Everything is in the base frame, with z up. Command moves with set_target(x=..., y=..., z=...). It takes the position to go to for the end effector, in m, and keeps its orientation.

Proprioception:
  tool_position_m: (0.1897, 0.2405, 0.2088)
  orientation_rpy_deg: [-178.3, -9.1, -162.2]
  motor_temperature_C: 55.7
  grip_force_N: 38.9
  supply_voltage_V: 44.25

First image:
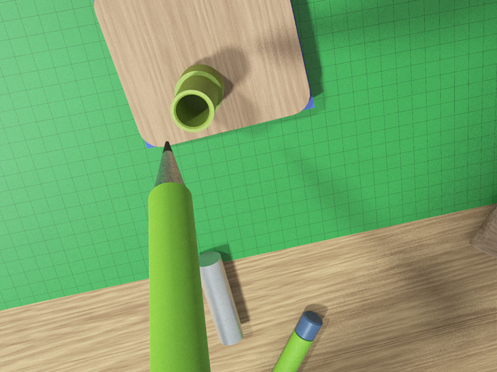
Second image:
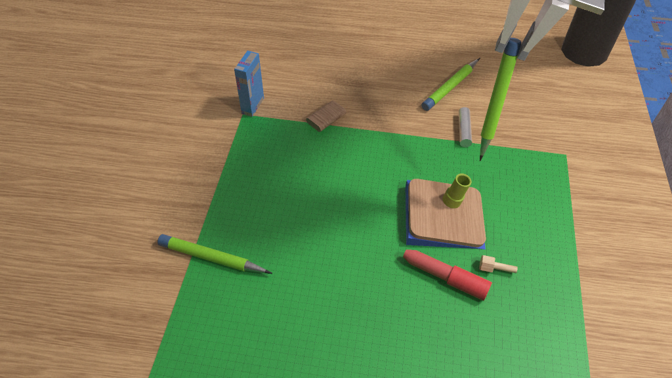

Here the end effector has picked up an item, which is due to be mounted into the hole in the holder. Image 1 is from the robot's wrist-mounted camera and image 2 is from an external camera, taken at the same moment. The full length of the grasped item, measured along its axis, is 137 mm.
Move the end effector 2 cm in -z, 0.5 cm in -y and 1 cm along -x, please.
set_target(x=0.1797, y=0.2355, z=0.1888)
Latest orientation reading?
[-178.3, -9.1, -162.2]
